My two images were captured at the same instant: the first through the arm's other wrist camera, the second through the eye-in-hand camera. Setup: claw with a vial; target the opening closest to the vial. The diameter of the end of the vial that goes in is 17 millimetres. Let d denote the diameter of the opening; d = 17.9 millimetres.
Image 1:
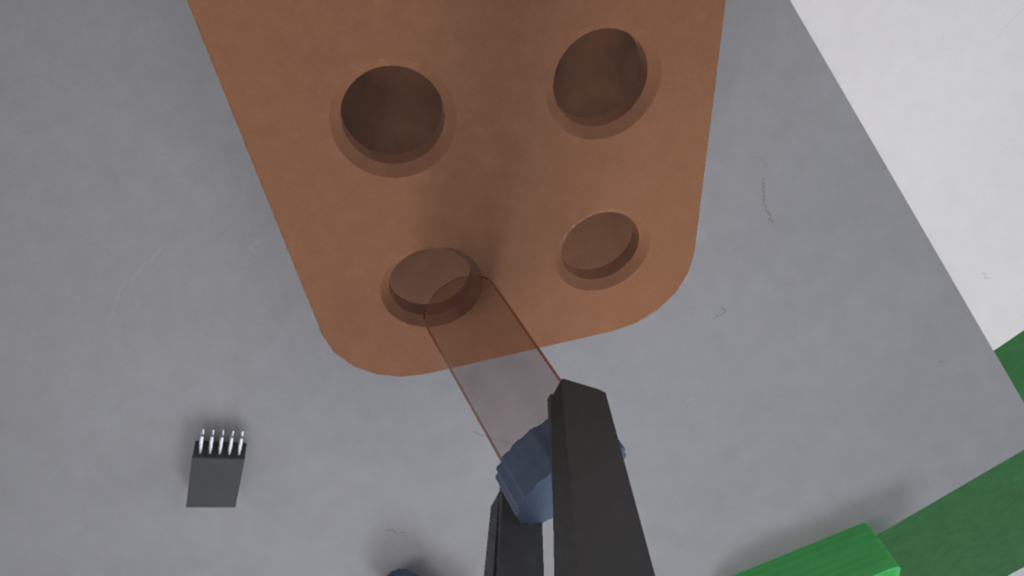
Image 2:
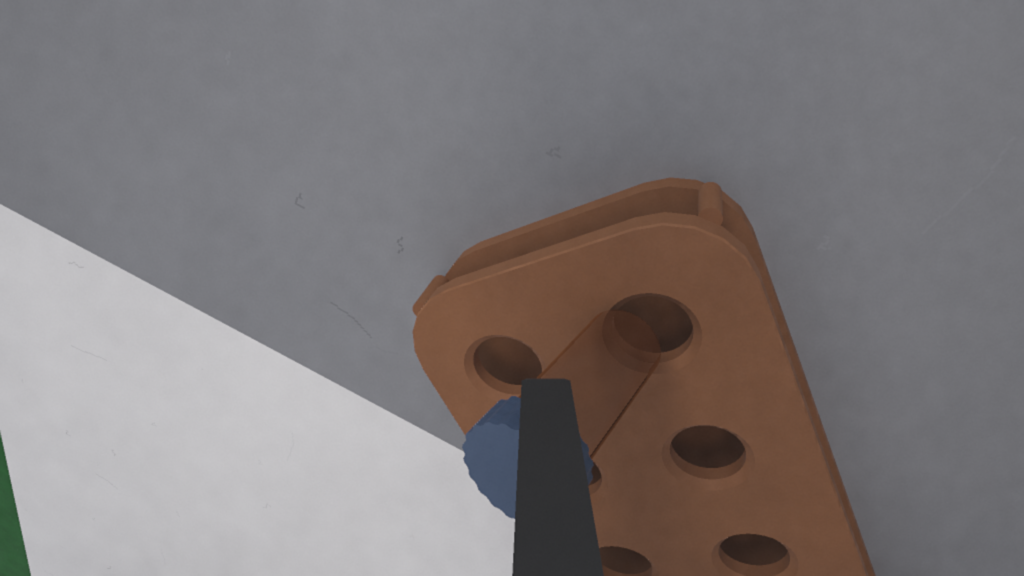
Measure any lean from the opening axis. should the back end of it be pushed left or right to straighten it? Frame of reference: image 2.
right
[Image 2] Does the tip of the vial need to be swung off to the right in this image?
No.
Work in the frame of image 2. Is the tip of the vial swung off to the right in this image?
Yes.
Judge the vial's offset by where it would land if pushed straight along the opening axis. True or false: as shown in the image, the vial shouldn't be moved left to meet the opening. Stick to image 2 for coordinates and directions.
True
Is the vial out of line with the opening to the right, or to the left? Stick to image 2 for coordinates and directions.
left
